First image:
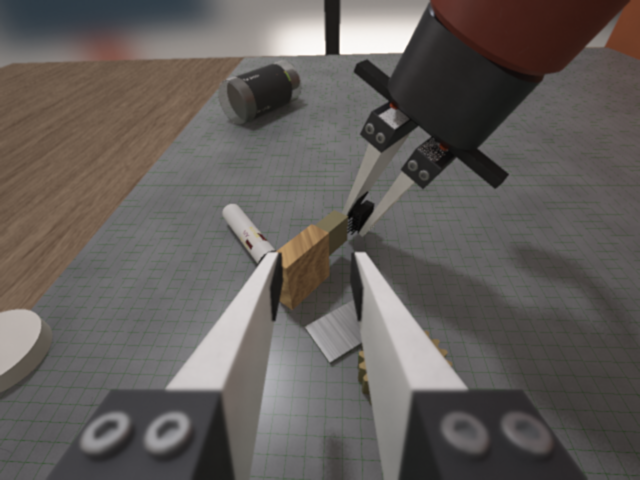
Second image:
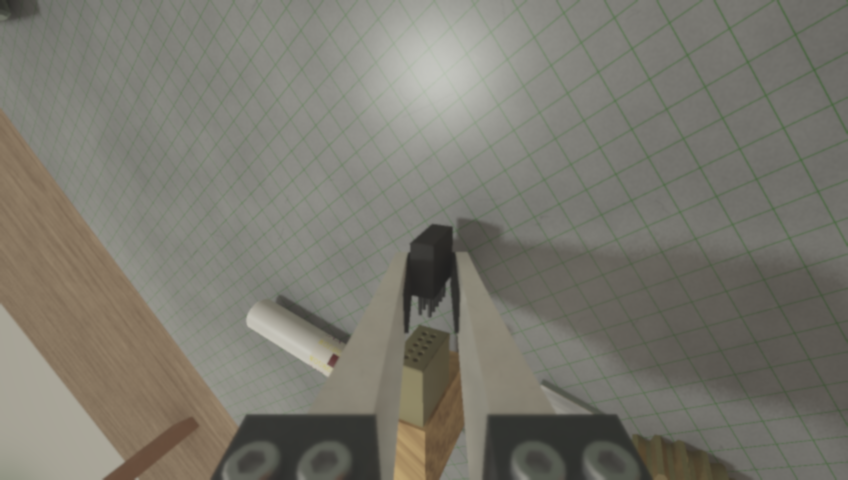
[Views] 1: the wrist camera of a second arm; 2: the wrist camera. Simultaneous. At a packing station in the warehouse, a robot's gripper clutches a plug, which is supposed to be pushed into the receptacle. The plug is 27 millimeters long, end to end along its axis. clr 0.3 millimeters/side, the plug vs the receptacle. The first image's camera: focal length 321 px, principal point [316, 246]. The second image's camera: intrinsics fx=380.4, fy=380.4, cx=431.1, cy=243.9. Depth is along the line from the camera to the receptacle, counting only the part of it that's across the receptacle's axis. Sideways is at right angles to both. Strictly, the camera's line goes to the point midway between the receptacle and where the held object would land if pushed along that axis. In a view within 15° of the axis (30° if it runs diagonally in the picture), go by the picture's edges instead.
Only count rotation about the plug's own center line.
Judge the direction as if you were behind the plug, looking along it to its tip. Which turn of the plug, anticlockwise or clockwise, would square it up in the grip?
Anticlockwise
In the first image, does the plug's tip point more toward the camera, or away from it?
Toward
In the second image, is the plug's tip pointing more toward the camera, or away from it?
Away
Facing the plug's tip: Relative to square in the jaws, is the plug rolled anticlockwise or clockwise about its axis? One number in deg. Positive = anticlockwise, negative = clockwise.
22
